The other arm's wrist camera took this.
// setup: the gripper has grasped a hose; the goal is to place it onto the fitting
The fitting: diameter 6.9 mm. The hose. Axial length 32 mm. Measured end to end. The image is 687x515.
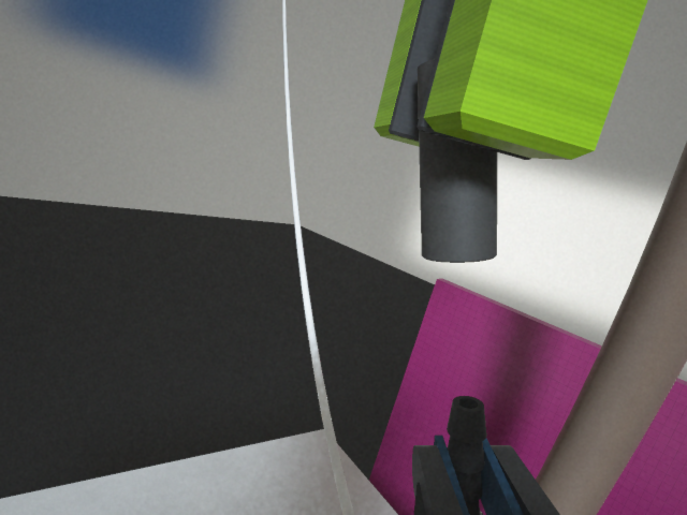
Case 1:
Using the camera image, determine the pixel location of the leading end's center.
[458, 256]
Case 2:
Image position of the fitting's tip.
[468, 403]
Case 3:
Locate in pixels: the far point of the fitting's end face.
[468, 395]
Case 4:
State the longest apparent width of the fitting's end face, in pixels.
32 px
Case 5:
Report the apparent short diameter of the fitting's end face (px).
15 px
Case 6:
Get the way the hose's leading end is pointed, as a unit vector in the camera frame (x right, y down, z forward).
[0.05, 0.99, 0.16]
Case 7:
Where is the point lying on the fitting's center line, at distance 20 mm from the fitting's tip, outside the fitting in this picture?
[474, 294]
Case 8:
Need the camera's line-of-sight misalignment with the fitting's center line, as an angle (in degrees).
61 degrees
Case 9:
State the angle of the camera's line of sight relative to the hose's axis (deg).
80 degrees
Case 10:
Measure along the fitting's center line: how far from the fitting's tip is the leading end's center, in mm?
26 mm
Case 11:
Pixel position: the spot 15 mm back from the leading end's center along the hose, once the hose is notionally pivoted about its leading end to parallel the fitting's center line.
[462, 170]
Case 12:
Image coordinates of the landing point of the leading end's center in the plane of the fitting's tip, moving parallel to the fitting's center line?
[451, 389]
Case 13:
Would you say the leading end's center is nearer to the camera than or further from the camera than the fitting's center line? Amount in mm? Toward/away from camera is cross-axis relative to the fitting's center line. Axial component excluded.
Further, 4 mm
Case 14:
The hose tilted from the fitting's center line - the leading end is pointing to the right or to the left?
Right
